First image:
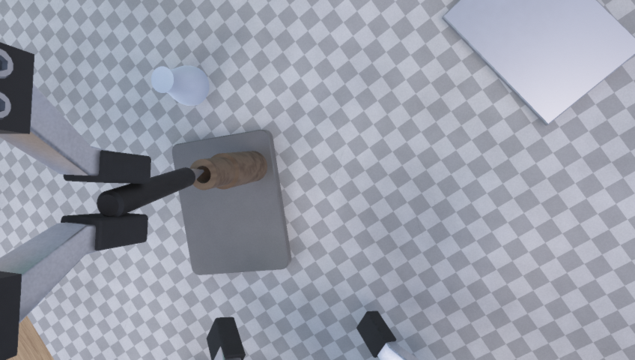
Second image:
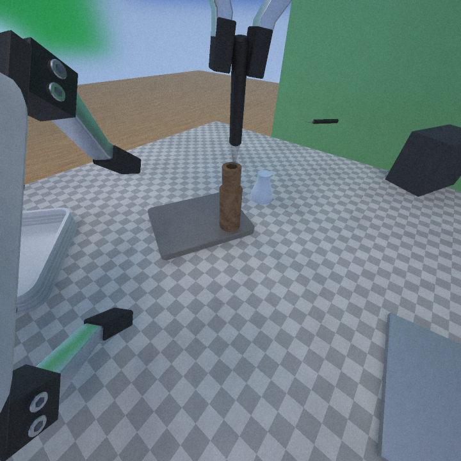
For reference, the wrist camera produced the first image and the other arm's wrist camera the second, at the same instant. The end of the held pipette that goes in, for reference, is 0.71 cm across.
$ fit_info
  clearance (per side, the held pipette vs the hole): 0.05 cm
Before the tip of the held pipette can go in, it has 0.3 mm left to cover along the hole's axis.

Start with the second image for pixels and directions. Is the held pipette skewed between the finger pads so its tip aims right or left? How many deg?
right, 10 degrees

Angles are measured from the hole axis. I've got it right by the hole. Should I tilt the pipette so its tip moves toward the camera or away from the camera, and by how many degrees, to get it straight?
Tip toward the camera, 11°

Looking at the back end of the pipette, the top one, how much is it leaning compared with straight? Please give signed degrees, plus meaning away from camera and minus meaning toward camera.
-11°

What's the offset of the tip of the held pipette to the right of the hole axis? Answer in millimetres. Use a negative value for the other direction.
2
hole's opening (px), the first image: (202, 174)
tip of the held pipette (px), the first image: (202, 171)
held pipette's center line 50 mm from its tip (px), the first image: (148, 190)
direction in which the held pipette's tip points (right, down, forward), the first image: [0.08, -0.15, 0.99]
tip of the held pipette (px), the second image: (234, 165)
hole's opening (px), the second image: (231, 166)
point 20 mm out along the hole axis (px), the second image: (232, 138)
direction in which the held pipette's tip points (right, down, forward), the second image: [-0.03, 0.60, 0.80]
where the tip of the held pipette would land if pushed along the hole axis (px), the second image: (234, 166)
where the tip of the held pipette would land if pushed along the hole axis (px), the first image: (202, 171)
